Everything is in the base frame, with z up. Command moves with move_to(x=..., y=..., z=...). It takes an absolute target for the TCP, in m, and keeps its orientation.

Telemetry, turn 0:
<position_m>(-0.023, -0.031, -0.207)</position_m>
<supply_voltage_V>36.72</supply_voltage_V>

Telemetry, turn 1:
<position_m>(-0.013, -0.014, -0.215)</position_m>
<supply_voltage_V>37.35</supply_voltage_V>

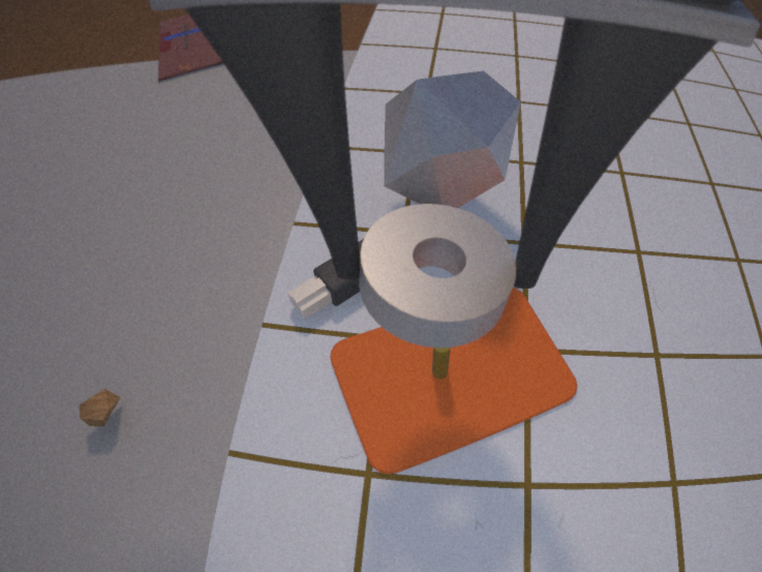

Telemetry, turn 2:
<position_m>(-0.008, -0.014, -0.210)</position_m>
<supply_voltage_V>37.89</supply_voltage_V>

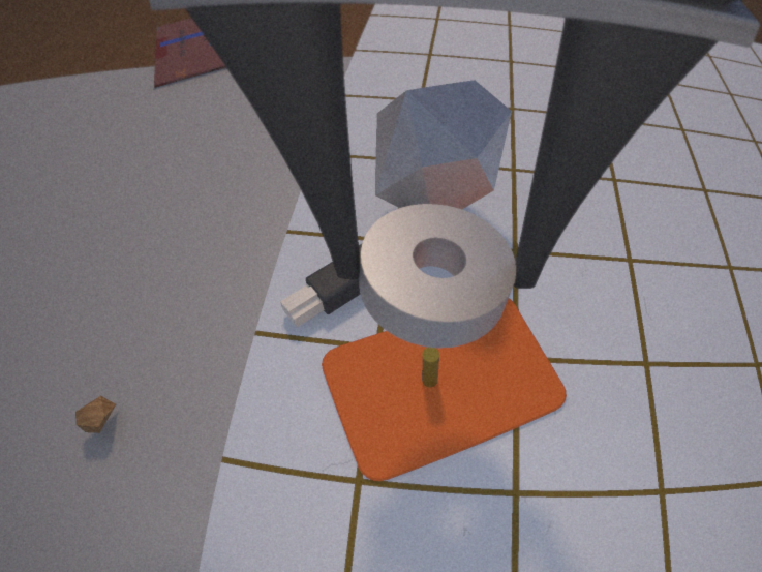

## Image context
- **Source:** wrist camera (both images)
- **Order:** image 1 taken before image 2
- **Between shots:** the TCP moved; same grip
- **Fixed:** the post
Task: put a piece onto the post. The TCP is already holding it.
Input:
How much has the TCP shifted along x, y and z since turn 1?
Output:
(0.005, 0.000, 0.005)
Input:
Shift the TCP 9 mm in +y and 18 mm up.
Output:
move_to(x=-0.008, y=-0.005, z=-0.192)
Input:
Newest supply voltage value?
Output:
37.89 V
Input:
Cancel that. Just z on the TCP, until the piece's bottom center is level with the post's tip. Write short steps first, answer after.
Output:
Now at (-0.008, -0.014, -0.210)
Move by (0.000, 0.000, -0.043)
x: -0.008 + 0.000 = -0.008
y: -0.014 + 0.000 = -0.014
z: -0.210 - 0.043 = -0.253
Final answer: move_to(x=-0.008, y=-0.014, z=-0.253)
